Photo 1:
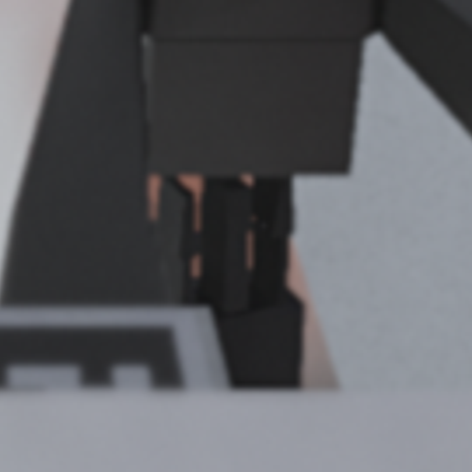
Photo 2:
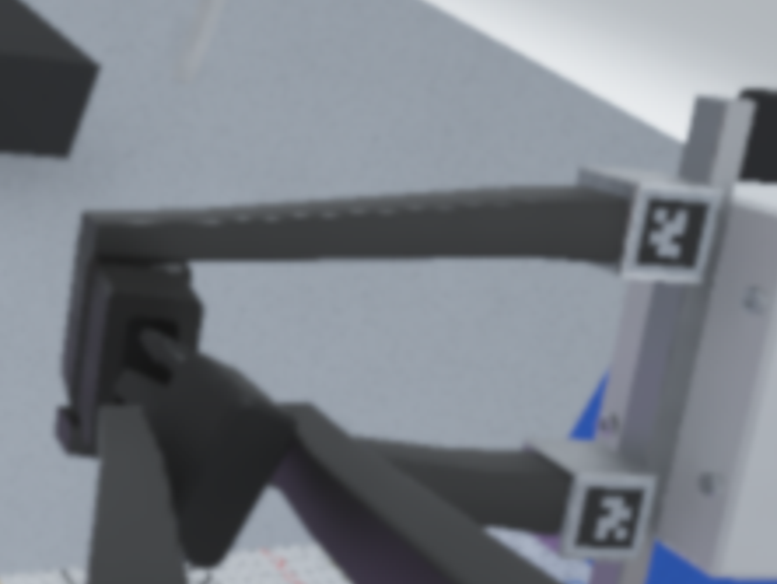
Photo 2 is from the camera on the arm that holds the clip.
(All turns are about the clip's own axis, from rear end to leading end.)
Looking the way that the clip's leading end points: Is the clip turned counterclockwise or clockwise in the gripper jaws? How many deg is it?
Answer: Clockwise, 29 degrees
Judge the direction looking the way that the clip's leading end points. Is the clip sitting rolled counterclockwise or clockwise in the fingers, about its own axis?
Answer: Clockwise
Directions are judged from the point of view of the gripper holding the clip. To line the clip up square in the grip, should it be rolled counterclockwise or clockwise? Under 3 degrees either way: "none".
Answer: Counterclockwise
